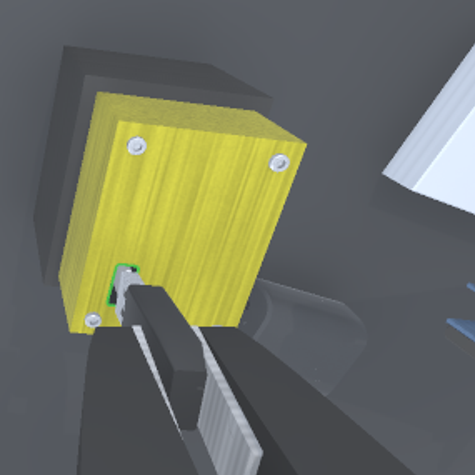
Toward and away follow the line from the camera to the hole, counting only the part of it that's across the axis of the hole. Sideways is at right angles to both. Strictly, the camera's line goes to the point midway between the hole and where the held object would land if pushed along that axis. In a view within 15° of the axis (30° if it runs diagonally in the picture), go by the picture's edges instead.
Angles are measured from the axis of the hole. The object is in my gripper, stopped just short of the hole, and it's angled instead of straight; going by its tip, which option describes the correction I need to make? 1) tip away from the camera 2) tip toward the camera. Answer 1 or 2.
2
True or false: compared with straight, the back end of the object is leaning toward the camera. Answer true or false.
true
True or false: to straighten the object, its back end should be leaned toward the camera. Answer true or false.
false
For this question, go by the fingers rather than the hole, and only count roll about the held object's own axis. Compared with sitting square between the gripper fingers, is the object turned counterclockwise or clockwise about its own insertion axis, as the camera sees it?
Clockwise
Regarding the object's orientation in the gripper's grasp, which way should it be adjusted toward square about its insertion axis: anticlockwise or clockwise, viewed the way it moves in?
Anticlockwise
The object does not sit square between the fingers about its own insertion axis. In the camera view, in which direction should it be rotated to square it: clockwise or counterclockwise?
Counterclockwise
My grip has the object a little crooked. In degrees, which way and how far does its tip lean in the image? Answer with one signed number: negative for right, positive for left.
4°
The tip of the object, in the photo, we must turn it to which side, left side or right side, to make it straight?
right
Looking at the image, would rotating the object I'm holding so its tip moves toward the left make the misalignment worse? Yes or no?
Yes
